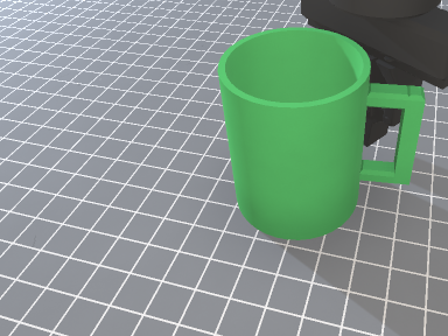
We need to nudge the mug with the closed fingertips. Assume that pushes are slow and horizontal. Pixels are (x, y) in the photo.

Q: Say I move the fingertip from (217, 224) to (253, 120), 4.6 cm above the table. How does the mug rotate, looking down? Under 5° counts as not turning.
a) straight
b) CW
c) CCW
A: b

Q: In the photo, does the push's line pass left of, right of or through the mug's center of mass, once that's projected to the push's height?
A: Left of it

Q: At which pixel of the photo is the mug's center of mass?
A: (306, 142)
